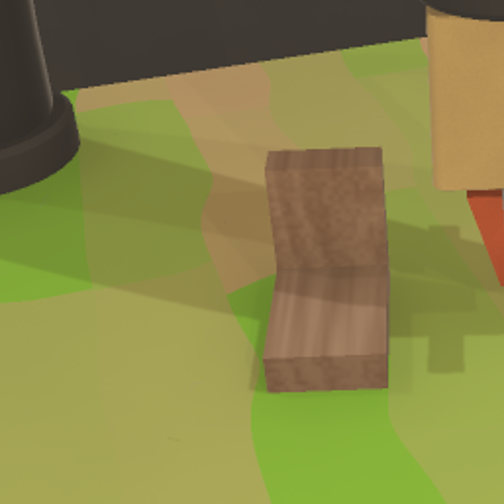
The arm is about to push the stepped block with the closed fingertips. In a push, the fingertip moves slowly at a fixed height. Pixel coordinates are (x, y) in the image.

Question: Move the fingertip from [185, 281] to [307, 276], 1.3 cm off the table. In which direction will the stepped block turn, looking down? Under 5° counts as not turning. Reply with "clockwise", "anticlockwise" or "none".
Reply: clockwise

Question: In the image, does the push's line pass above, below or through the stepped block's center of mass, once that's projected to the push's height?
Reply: Above it

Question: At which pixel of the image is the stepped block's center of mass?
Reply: [330, 274]
